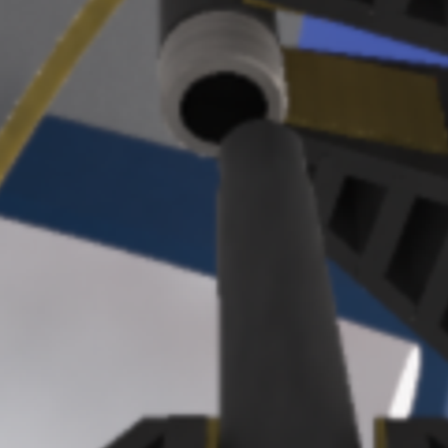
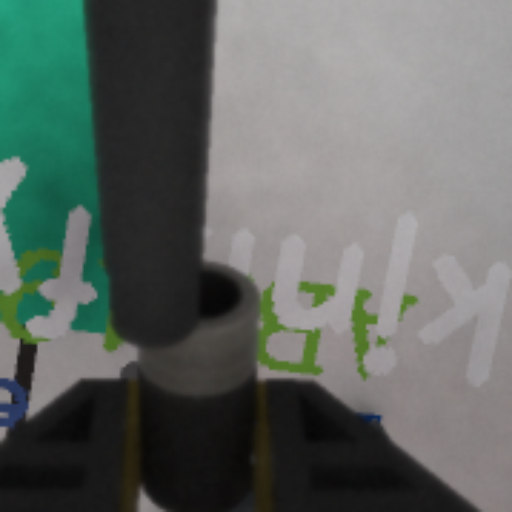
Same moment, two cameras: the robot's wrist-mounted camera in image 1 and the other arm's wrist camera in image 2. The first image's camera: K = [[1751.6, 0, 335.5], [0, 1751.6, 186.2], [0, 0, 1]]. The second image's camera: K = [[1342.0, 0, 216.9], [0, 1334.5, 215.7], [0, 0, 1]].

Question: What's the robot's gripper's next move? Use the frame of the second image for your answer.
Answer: Shift the held insert 3.9 mm right and 4.4 mm farther from the camera. Then push it straight in.
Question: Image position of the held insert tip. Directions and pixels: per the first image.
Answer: [261, 153]
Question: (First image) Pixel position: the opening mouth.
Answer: [223, 108]
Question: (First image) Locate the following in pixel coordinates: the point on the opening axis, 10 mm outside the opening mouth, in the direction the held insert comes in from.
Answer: [228, 176]
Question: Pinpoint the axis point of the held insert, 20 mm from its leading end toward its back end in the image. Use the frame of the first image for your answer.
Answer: [275, 297]
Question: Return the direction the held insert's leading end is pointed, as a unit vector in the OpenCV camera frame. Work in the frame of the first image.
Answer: [-0.09, -0.60, 0.79]
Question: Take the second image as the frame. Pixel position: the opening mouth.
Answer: [198, 293]
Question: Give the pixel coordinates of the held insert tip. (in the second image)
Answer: [154, 322]
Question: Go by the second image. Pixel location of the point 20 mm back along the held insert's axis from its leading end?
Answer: [151, 123]
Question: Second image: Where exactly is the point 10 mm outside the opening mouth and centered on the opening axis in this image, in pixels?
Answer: [199, 200]
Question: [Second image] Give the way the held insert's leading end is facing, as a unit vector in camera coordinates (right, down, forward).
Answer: [-0.02, 0.84, 0.55]
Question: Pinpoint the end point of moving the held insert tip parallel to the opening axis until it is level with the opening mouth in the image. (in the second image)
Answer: [154, 323]
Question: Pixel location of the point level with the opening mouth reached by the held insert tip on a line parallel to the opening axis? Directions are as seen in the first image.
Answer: [261, 152]
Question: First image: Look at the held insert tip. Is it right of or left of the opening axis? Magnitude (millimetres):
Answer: 3.0 mm right
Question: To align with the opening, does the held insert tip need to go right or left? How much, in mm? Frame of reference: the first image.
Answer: 3.0 mm left
